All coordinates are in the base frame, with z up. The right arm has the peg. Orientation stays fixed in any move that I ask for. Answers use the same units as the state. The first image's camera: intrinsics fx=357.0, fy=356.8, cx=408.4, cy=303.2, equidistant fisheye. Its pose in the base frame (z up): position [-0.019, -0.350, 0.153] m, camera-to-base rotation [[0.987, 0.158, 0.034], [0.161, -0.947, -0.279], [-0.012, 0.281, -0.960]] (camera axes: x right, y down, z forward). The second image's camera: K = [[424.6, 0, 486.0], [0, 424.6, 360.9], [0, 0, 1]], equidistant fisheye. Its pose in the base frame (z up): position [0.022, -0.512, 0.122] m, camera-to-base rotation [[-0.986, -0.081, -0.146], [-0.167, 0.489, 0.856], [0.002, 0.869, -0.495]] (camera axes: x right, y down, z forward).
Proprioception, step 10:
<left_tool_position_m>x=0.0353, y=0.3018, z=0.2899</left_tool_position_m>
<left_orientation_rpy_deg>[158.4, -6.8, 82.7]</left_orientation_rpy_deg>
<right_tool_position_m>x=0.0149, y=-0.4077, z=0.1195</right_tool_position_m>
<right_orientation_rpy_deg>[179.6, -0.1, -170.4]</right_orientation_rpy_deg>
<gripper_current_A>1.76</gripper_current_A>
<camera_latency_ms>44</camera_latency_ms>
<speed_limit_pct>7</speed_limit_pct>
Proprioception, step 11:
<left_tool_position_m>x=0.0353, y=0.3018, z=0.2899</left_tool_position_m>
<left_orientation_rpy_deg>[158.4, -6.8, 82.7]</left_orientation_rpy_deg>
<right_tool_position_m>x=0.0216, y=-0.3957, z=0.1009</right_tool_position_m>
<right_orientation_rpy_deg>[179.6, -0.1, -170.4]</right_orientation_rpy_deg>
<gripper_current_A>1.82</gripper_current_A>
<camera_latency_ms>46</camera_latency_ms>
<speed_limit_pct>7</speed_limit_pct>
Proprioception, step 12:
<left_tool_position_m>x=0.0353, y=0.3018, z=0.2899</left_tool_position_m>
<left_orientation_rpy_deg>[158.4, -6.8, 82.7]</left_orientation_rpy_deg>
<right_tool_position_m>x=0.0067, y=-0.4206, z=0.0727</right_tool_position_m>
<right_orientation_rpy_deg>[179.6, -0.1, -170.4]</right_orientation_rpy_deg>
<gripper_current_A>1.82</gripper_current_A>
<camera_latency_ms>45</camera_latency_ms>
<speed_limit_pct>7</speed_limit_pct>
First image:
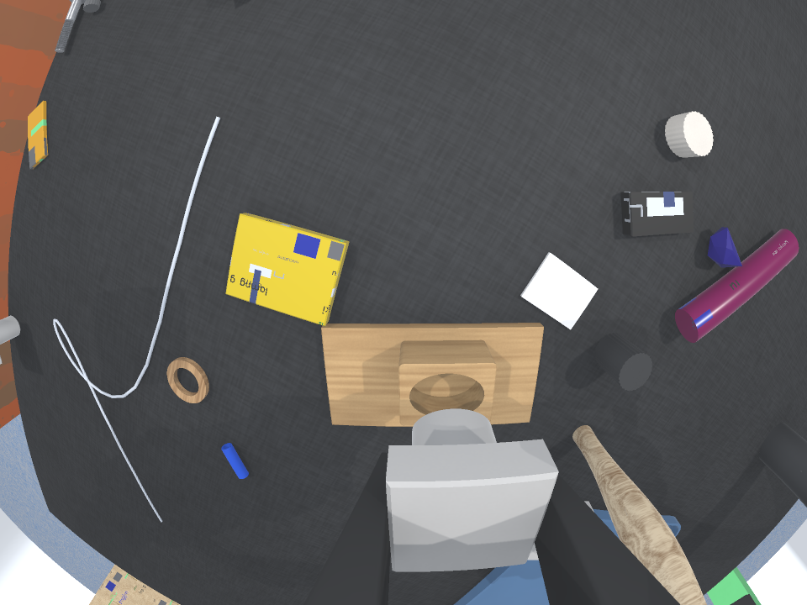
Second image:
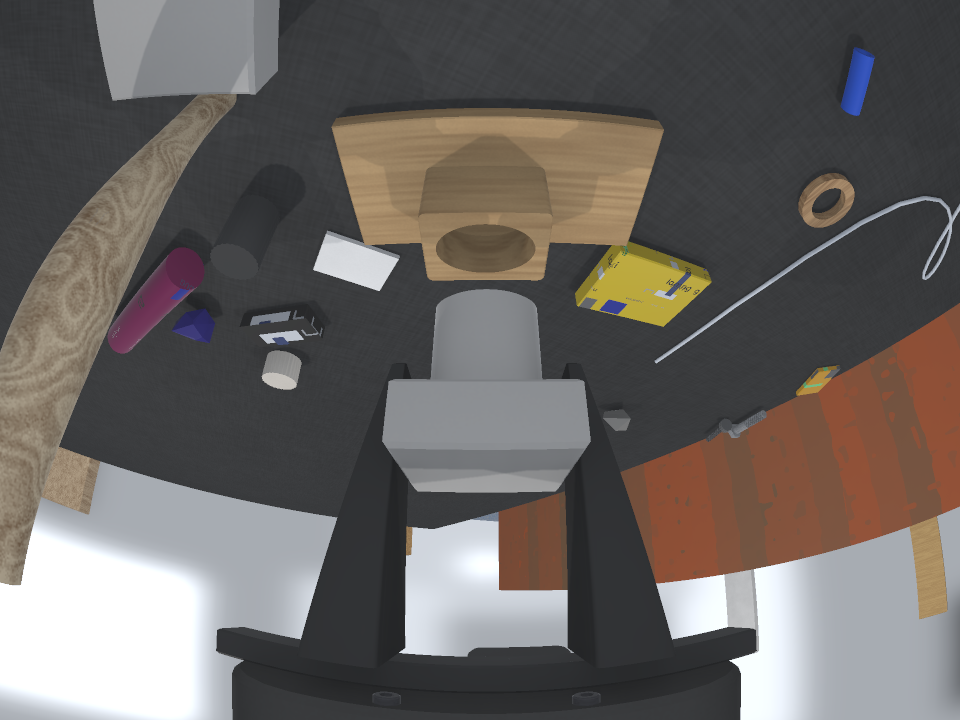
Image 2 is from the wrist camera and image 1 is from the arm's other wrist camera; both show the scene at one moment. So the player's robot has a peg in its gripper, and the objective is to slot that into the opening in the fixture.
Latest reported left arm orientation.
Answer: [158.4, -6.8, 82.7]

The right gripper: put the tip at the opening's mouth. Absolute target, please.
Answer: x=0.0069, y=-0.4208, z=0.0508
